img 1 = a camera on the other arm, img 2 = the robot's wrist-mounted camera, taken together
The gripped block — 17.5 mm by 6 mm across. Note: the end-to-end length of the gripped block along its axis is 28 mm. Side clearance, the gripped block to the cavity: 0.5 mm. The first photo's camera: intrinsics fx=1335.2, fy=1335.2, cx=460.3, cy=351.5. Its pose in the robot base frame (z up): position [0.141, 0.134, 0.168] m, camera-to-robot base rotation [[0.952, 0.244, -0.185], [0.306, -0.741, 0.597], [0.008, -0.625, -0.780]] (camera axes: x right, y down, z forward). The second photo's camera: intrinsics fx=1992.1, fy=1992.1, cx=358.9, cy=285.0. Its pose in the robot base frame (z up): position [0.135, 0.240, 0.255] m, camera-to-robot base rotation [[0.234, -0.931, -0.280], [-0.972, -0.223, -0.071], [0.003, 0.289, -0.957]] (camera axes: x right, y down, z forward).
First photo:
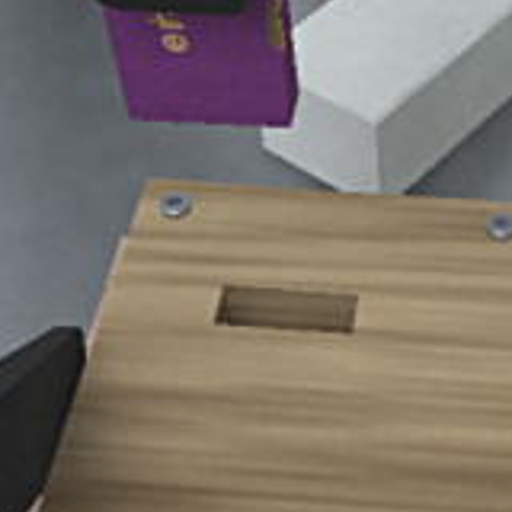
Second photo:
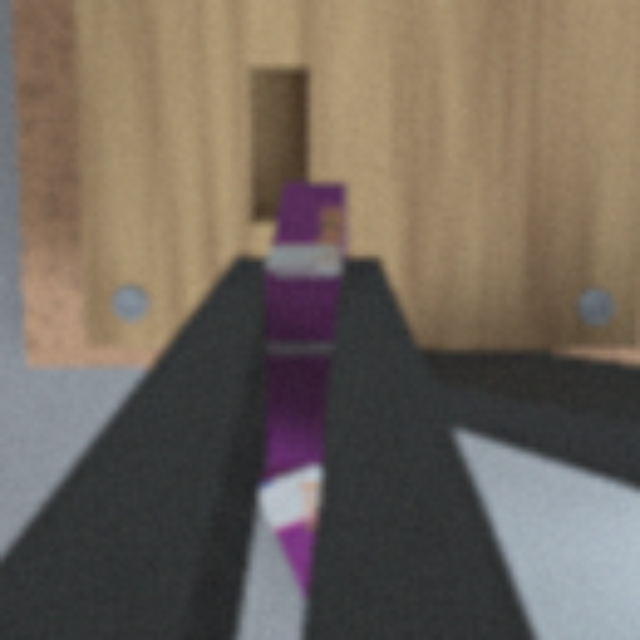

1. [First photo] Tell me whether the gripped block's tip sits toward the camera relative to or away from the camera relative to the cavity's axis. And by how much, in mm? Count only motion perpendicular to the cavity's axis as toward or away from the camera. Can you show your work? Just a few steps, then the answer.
The first photo: tip at [215, 108], cavity at [286, 309]
The second photo: tip at [316, 269], cavity at [278, 146]
Let g be the gap along the axis, d the offset away from the first photo's camera, and s the offset to the right in the first photo
s ≈ -4.6 mm
In the first photo it looks 22.6 mm out along the axis: 0.66 g + 0.75 d + 0.01 s = 22.6
In the second photo it looks 5.5 mm across the axis (right is positive): -0.9 d - 0.43 s = 5.5
Solving: g = 38.8 mm, d = -3.9 mm
So: toward, 3.9 mm

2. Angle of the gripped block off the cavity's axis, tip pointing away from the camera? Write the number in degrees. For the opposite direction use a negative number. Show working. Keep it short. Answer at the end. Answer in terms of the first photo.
If it were straight, the gripped block would be seen about 50° from end-on
It's seen about 51° from end-on
Its back end leans 51 - 50 = 1° away from the camera, so its tip points toward the camera
So: -1
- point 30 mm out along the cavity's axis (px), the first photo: [262, 140]
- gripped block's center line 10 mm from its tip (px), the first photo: [201, 31]
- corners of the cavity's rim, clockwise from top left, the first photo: [223, 284], [359, 294], [352, 334], [213, 324]
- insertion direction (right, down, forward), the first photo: [-0.01, 0.63, 0.78]
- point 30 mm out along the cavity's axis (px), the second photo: [267, 213]
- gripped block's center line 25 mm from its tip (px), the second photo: [304, 357]
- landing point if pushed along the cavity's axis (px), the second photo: [322, 174]
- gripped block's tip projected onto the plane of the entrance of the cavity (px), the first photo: [256, 336]
